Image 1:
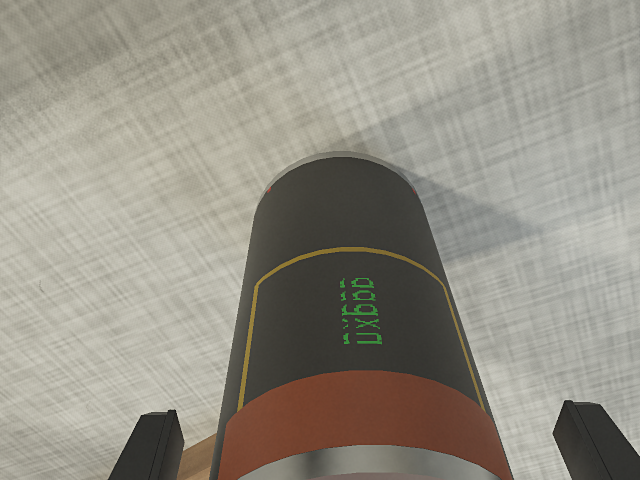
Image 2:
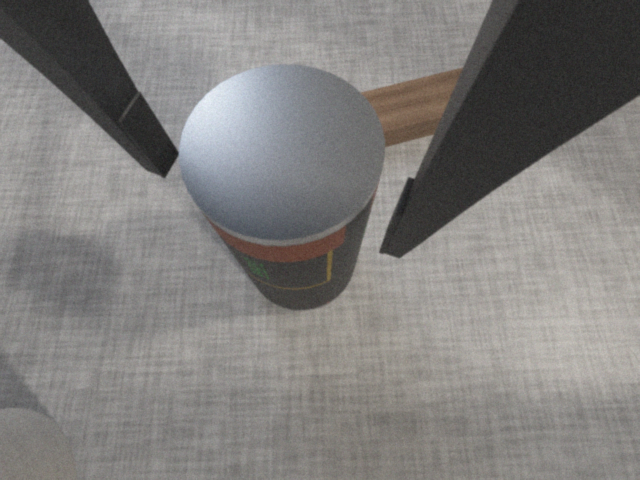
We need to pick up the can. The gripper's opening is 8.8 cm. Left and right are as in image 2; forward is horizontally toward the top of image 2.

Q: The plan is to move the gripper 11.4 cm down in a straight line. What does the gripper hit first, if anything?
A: The can
